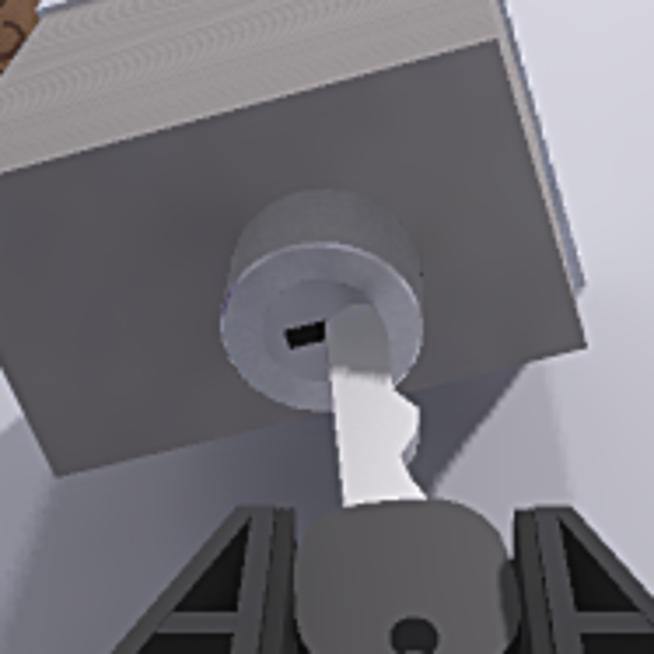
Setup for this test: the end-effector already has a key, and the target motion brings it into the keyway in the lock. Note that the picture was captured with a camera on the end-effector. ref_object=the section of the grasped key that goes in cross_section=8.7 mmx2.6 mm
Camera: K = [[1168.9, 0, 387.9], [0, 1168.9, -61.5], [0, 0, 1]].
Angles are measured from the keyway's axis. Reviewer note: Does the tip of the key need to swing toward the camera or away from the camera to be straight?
The tip needs to swing 3° toward the camera.
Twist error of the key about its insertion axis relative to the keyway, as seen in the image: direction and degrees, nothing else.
clockwise 17°
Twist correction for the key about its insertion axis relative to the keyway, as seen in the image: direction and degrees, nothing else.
counterclockwise 17°
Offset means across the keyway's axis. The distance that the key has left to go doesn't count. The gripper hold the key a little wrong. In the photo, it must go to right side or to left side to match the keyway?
Left side
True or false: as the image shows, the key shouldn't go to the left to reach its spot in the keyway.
False
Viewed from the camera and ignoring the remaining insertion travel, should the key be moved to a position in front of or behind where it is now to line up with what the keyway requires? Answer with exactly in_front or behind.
behind
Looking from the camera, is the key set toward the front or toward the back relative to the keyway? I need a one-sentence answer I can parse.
It is set toward the front.
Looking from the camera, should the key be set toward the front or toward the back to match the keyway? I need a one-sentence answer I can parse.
It should be set toward the back.
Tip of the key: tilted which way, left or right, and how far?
6° to the left
